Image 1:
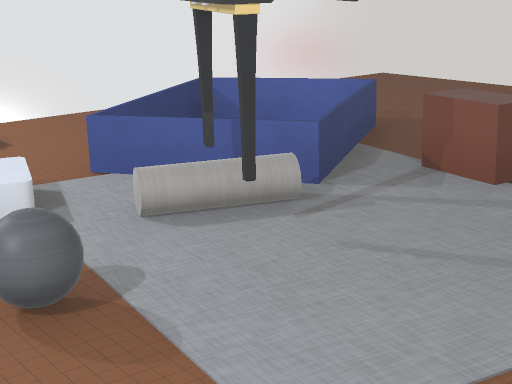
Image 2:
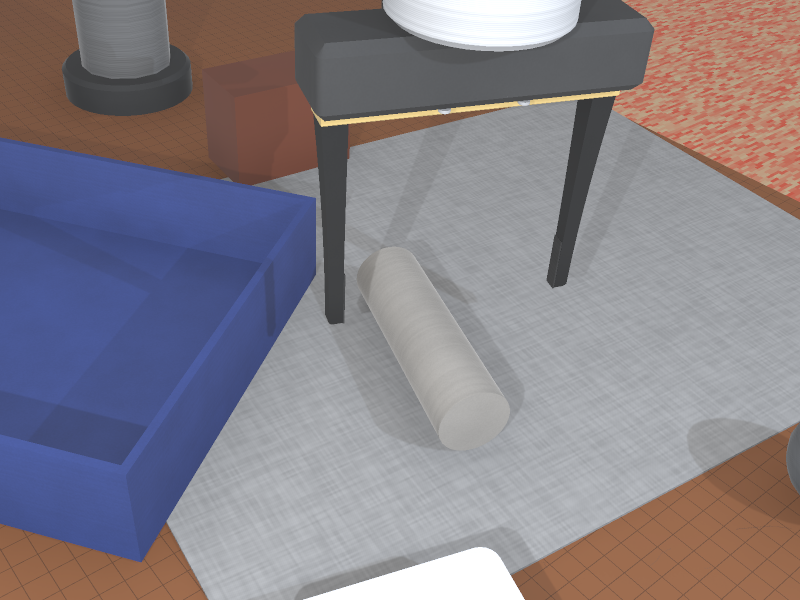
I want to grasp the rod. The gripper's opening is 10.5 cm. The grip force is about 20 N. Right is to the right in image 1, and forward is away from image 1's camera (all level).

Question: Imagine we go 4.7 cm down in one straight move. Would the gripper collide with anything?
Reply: Yes.
